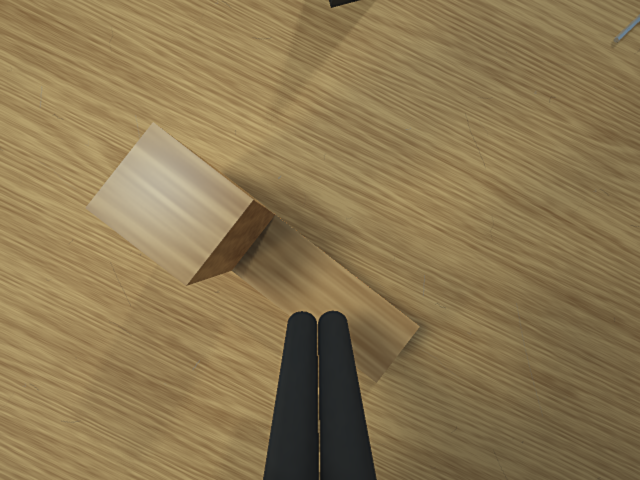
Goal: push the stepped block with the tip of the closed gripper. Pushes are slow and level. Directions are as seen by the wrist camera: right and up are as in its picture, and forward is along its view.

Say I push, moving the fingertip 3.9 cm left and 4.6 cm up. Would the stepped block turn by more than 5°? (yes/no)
no

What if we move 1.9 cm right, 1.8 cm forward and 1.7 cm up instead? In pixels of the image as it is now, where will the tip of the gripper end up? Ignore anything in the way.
[358, 285]
